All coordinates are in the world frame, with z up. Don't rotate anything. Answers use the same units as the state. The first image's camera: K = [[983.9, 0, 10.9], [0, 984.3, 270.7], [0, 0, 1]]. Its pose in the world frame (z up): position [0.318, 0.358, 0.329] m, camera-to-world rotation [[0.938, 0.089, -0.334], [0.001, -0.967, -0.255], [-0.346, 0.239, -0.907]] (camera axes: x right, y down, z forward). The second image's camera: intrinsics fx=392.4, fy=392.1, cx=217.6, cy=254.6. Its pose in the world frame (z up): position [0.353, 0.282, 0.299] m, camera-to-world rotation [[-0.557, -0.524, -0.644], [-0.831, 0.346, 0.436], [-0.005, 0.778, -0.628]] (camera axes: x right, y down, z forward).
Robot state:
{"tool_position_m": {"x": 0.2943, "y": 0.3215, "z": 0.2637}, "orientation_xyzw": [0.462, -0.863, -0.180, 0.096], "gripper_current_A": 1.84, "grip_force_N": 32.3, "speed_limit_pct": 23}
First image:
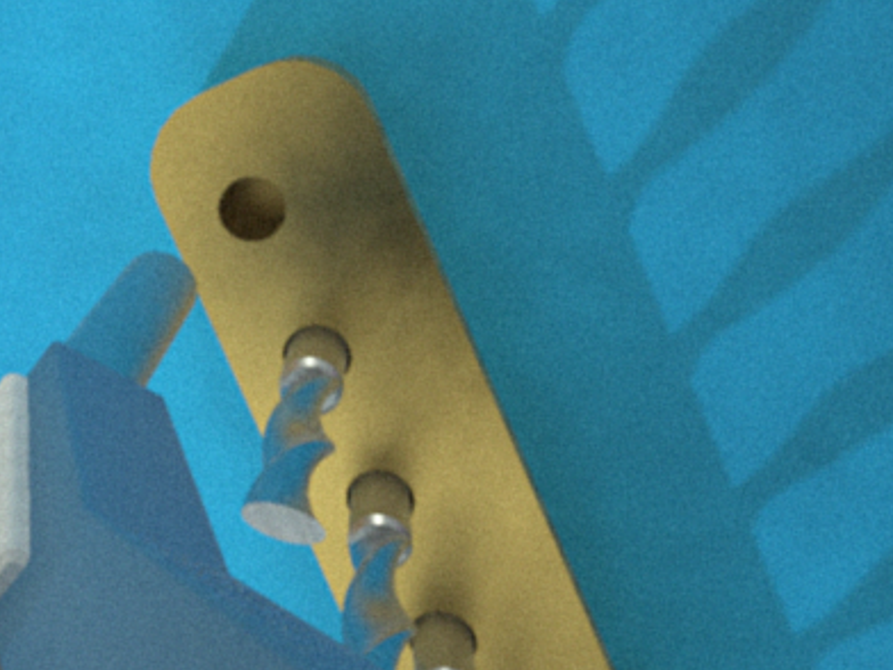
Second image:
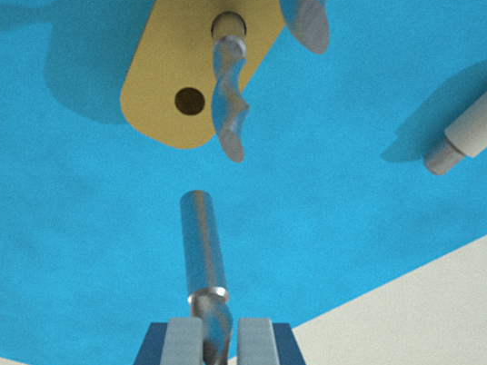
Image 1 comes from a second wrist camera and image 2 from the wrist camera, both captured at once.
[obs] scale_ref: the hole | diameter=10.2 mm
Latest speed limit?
23%
